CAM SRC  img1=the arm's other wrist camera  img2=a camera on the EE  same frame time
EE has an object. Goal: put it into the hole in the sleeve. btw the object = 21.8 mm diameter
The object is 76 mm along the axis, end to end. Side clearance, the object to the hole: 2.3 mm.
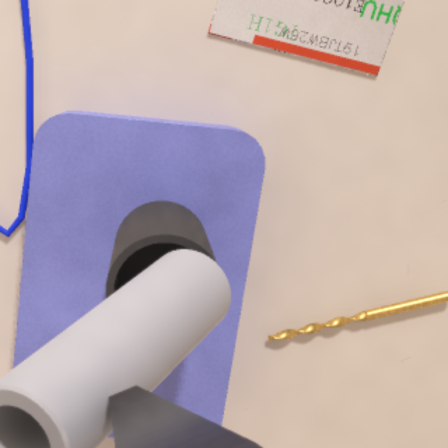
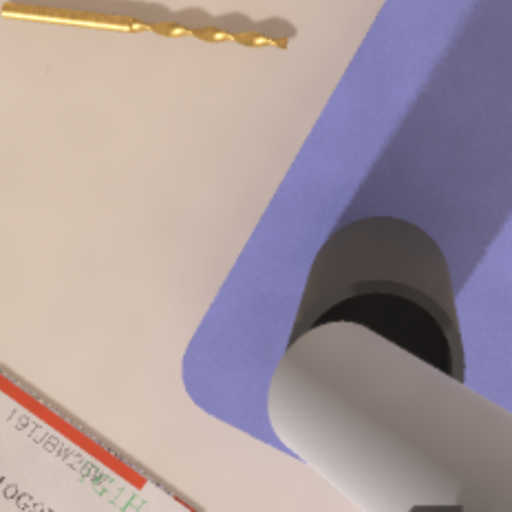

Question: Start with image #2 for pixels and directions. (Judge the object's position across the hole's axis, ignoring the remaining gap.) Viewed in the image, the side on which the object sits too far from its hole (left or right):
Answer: Left
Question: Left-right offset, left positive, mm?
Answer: 6.7 mm
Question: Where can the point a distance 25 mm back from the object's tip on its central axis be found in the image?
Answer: (403, 440)
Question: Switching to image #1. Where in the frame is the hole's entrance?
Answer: (163, 291)
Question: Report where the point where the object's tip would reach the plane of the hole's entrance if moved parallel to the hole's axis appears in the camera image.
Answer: (188, 282)
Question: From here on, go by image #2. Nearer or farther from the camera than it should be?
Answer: farther
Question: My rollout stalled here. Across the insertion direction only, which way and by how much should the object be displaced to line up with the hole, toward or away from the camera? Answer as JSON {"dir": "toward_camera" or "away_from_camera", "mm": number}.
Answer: {"dir": "toward_camera", "mm": 0.8}
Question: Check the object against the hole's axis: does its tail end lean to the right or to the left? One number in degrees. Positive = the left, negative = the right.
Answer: -28
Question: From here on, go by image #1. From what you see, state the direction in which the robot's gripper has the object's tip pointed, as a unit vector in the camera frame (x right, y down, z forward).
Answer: [0.56, -0.36, 0.75]
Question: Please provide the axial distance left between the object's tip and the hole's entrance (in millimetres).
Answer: 8.6
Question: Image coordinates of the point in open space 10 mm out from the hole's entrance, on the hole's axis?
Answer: (164, 301)
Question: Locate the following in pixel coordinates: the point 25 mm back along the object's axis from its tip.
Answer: (144, 329)
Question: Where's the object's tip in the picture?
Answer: (189, 290)
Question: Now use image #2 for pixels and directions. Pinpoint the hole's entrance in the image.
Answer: (374, 370)
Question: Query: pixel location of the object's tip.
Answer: (331, 388)
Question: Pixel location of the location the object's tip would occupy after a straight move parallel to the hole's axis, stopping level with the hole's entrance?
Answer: (334, 372)
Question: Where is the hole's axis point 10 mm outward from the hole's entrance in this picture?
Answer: (373, 389)
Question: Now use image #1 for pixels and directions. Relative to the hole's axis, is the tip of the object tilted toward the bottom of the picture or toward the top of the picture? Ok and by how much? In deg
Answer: 9° up
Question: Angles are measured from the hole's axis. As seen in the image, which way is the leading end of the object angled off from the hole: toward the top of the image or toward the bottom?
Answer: top
